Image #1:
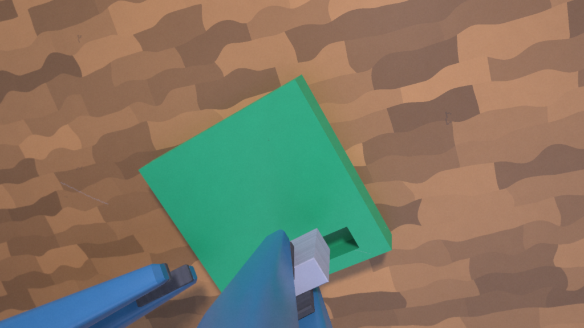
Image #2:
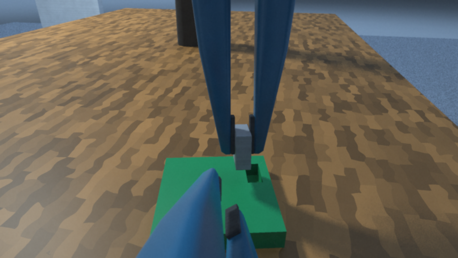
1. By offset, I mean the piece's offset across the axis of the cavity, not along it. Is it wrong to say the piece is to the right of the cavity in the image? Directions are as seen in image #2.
Yes

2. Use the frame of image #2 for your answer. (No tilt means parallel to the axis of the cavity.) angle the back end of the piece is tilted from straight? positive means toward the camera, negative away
-8°

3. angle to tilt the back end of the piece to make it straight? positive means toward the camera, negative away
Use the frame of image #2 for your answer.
+8°

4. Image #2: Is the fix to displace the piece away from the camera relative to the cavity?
Yes

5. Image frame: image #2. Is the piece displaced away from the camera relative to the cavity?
No
